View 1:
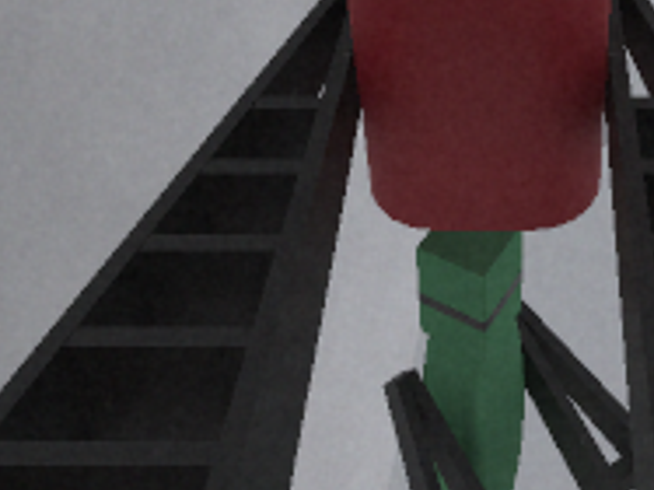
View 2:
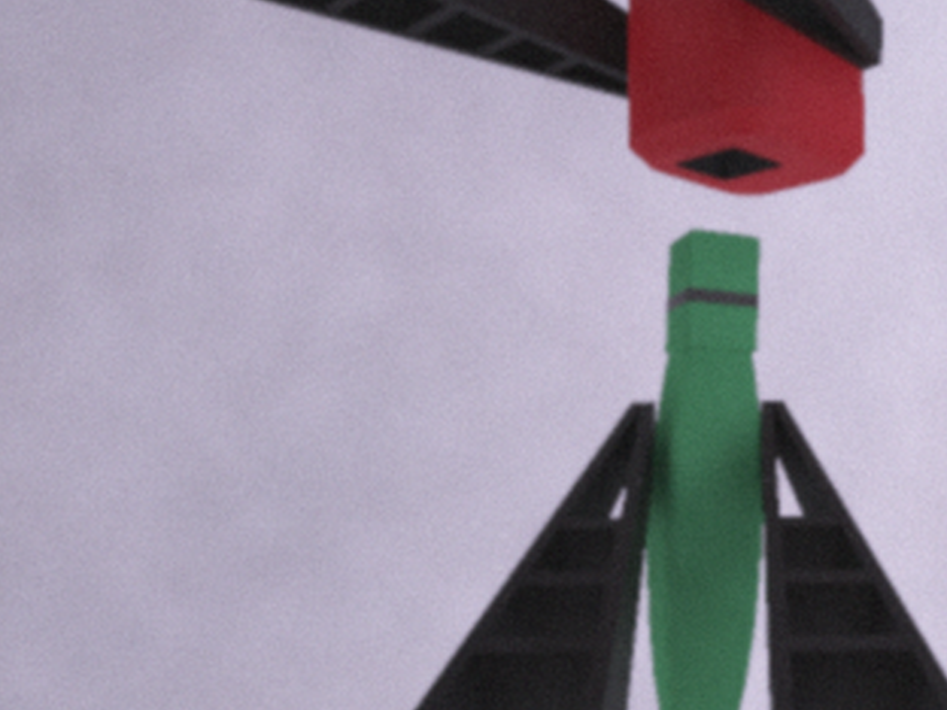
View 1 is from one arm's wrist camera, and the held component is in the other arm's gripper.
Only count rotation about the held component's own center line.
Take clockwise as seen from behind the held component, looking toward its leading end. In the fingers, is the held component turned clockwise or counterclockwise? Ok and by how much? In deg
Clockwise, 22.4°
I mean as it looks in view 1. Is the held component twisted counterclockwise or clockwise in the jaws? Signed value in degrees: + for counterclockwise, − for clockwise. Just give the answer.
22.4
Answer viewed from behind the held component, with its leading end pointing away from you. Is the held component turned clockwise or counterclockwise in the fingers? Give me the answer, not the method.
Clockwise
